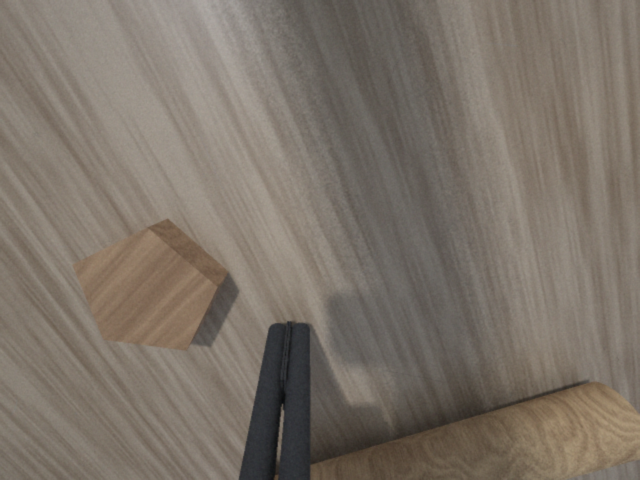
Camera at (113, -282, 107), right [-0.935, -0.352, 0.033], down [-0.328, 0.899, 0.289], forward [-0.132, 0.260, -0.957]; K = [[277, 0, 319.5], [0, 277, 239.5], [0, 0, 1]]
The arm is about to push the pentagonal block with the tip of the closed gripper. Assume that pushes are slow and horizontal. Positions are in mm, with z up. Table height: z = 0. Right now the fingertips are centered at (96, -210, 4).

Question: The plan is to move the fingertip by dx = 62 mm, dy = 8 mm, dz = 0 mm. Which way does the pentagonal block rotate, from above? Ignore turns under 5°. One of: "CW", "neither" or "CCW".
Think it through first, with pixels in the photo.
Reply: The push goes from (289, 334) to (139, 306).
In the photo, it goes mostly left.
The center of mass is at (156, 287). Projected to the push's height, it's at (160, 284).
The push's line passes below the center of mass.
Pushing left, below the center of mass, turns it clockwise.
Answer: CW
